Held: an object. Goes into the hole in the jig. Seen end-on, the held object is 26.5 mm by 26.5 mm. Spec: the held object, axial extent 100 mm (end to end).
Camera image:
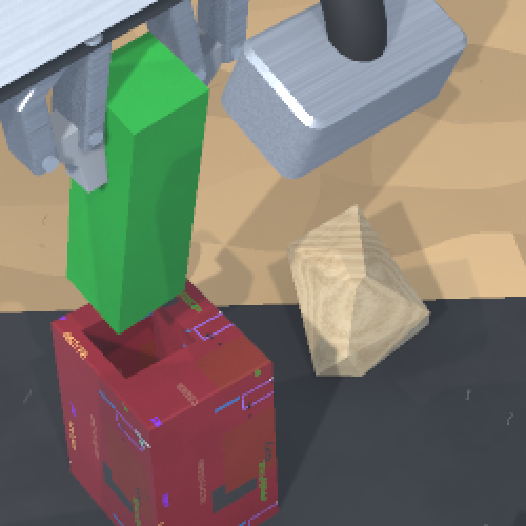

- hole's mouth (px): (138, 335)
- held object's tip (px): (125, 283)
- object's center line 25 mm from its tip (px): (129, 238)
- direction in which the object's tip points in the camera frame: [-0.10, 0.69, 0.72]
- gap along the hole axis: 31 mm
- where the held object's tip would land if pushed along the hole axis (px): (132, 353)
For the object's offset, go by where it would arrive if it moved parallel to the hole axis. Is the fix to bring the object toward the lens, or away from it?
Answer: Away from the lens, 8 mm.
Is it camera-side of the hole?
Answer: Yes.
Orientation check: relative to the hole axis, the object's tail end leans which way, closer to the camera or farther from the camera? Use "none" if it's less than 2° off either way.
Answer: closer
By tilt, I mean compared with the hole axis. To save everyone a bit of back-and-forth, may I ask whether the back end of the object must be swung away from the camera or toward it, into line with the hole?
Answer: Away
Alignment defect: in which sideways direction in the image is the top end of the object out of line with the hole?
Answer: Right
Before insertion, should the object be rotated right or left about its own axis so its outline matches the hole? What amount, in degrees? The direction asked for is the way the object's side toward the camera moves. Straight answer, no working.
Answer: 5° left
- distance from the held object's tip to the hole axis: 8 mm
